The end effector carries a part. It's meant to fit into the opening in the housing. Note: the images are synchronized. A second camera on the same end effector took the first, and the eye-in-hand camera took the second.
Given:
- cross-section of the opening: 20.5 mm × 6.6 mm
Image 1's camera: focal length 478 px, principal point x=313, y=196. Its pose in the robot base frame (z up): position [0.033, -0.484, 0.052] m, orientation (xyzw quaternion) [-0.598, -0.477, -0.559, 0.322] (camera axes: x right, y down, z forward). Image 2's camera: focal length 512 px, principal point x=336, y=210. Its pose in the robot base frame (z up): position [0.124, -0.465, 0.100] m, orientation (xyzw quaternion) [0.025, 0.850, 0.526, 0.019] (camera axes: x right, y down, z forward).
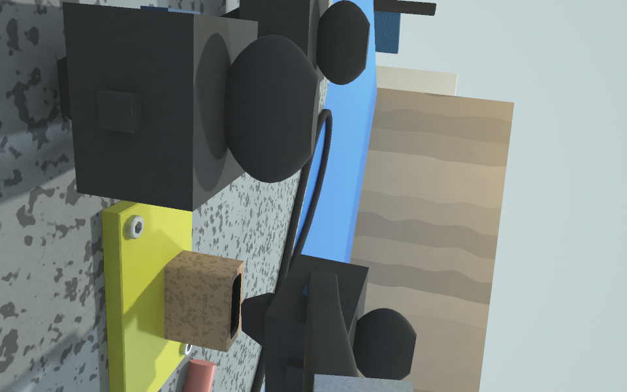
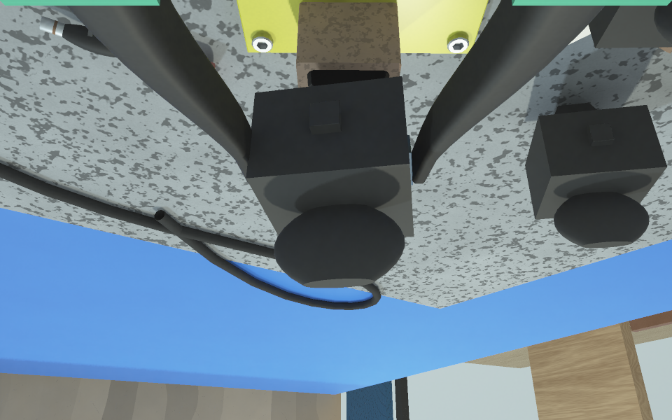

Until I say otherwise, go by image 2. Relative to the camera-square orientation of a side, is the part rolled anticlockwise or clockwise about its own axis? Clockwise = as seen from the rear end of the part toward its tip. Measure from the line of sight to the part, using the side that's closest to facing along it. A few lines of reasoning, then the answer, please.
Across its tip, its midline runs from x=317, y=90 to x=358, y=86
Square to the camera, that would run from x=317, y=88 to x=358, y=88
So it's rolled about 9° anticlockwise
=> Anticlockwise

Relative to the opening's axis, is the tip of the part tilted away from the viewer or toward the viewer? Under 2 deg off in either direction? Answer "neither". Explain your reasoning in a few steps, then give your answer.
Tip at x=337, y=88
50 mm back along its center line: x=338, y=255
If it were straight, that would be at x=337, y=260
The difference has a component of 4.7 px toward the viewer
At about 1.59 px/mm, that's 4.7 / 1.59 = 3.0 mm
Its rear end leans asin(3.0 / 50) = 3° that way, so its tip points away from the viewer
=> Away

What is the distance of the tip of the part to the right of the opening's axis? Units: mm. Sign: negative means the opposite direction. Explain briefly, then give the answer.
Tip at x=337, y=88, opening at x=348, y=80
Gap along the axis ≈ 2.8 mm
Pushed straight in, it lands at x=337, y=80
Its miss has a component of 10.2 px to the left
Scale that way ≈ 3.63 px/mm
Offset = 10.2 / 3.63 = 2.8 mm
=> -2.8

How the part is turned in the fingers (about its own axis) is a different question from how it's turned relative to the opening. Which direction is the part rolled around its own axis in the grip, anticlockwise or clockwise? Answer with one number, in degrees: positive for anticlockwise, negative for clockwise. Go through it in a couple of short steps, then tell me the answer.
Across its tip, its midline runs from x=317, y=90 to x=358, y=86
Square in the fingers, that would run from x=317, y=88 to x=358, y=88
So it's rolled about 9° anticlockwise
=> 9

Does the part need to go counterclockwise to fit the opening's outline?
No
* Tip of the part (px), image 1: x=243, y=315
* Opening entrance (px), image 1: x=235, y=306
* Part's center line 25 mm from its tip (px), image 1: x=314, y=331
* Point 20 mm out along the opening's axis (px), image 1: x=293, y=317
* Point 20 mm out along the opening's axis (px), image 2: x=348, y=141
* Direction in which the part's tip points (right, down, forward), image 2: [0.00, -0.87, 0.50]
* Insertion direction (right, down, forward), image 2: [0.01, -0.90, 0.45]
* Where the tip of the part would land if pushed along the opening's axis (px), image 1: x=235, y=313
